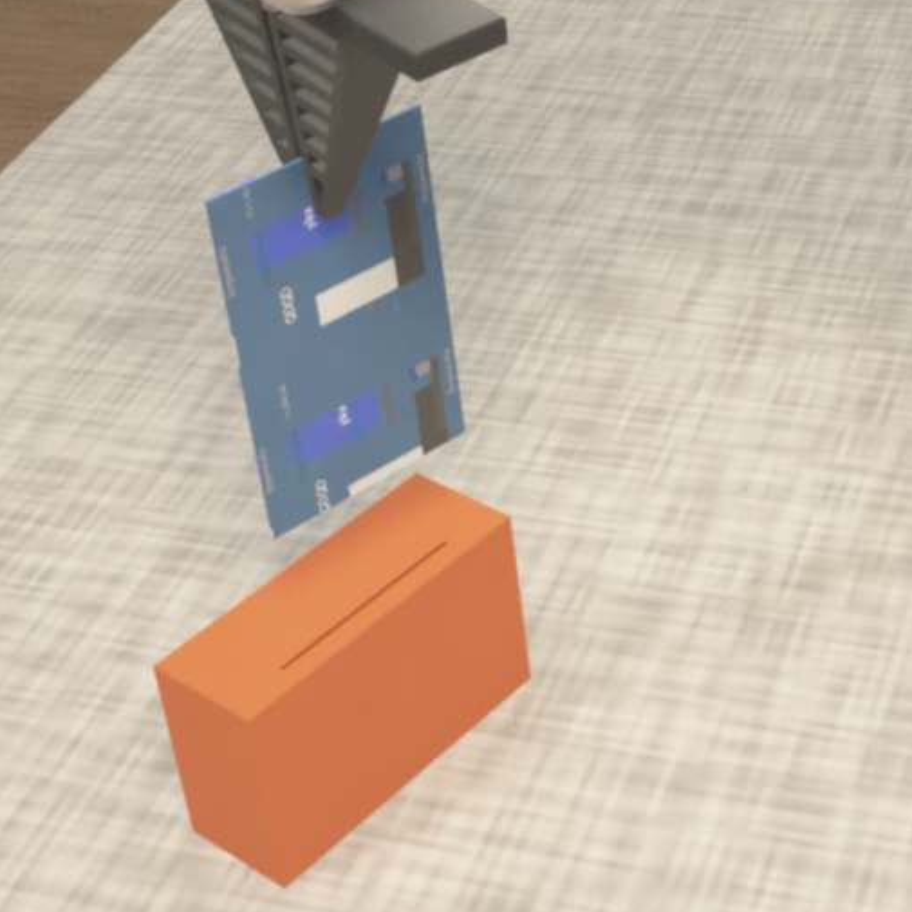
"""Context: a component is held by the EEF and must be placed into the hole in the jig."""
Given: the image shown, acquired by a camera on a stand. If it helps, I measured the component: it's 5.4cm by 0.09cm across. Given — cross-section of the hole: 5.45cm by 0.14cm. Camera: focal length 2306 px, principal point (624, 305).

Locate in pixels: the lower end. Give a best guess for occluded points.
(371, 484)

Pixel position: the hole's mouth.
(366, 603)

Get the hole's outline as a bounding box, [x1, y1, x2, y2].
[281, 543, 445, 668]

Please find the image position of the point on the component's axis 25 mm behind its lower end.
(356, 393)

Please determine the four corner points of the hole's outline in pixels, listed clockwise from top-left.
(281, 666), (441, 543), (445, 545), (286, 668)

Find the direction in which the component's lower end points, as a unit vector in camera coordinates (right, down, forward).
[0.07, 0.84, 0.54]

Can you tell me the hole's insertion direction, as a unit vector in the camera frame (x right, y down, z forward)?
[0.07, 0.84, 0.54]

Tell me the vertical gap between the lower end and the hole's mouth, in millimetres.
30

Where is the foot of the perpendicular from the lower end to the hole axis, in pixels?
(348, 501)

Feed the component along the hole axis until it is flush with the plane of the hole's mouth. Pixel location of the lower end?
(388, 585)

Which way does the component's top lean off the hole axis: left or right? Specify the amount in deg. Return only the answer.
0 degrees

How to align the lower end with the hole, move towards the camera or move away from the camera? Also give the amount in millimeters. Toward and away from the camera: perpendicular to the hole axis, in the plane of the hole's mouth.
5 mm towards

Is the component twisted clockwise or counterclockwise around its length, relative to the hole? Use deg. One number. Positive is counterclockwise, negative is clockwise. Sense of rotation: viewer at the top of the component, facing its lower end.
-9
